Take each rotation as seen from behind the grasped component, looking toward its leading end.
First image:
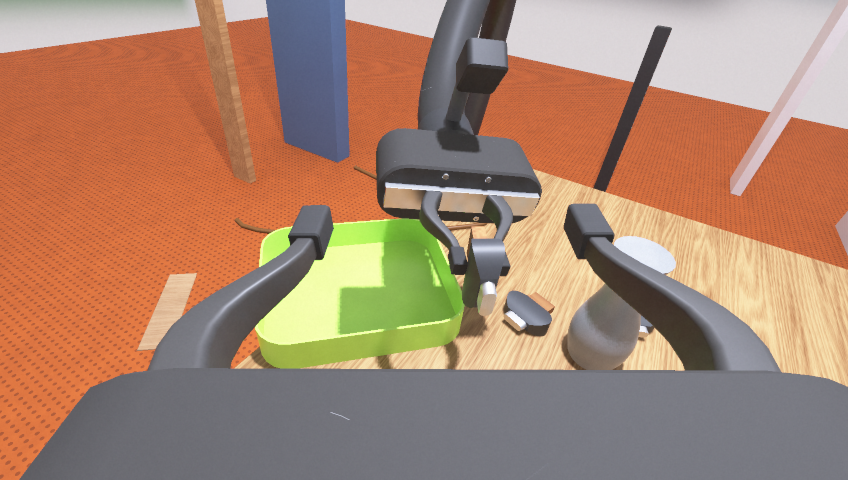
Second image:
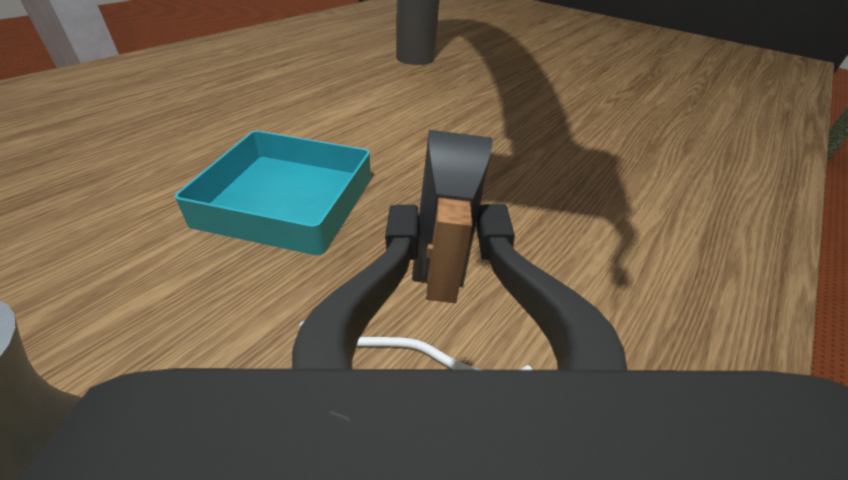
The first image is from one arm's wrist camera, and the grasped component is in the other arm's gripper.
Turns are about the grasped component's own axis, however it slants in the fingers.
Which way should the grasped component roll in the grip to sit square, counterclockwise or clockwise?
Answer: Counterclockwise
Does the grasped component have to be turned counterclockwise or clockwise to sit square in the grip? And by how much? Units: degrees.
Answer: 7° counterclockwise
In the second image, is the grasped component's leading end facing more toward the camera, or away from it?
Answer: Away
